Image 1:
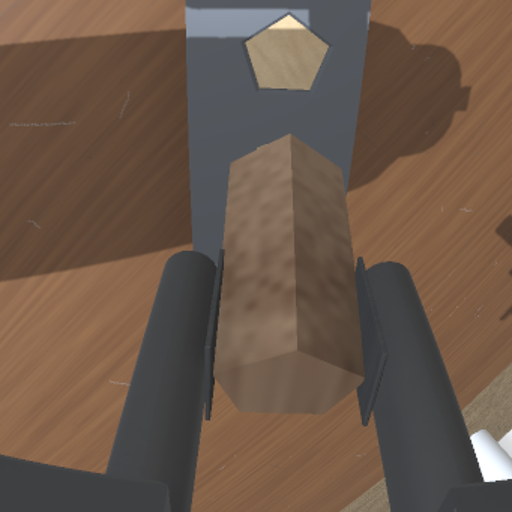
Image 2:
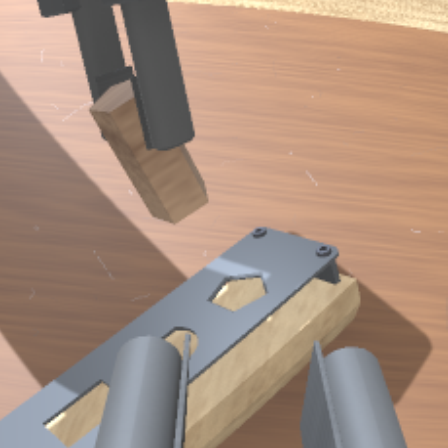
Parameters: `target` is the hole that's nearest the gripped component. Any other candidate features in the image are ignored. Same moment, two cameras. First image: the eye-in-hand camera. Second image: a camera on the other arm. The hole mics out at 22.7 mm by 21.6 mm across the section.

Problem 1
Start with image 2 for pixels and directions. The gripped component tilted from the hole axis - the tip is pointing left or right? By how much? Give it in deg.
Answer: right, 8°

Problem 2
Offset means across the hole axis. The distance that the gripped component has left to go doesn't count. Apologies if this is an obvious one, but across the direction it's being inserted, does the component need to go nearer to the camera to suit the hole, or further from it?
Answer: further

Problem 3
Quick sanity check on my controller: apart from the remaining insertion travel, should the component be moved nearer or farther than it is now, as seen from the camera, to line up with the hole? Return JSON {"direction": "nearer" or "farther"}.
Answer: {"direction": "farther"}

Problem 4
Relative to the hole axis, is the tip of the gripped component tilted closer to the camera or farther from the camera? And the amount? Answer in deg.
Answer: farther, 5°

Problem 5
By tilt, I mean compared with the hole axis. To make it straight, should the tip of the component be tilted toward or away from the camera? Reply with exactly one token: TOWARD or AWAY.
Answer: TOWARD

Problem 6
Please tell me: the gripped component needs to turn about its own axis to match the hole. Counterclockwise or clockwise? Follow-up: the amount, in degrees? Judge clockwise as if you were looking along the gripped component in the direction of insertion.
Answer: counterclockwise, 1°

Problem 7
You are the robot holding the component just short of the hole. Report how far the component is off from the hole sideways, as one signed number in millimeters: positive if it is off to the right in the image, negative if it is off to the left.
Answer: -9.0 mm

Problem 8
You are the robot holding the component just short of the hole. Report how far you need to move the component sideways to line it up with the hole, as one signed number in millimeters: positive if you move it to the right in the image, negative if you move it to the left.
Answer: +9.0 mm
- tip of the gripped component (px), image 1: (284, 179)
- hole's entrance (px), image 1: (286, 58)
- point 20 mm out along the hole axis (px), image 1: (289, 86)
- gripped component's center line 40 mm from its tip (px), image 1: (287, 353)
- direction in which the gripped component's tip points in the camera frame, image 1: [0.03, -0.67, 0.75]
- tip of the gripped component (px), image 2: (182, 203)
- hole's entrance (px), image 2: (238, 290)
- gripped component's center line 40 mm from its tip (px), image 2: (129, 109)
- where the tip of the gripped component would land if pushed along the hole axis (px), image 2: (219, 304)
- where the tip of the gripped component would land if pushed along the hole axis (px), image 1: (280, 91)
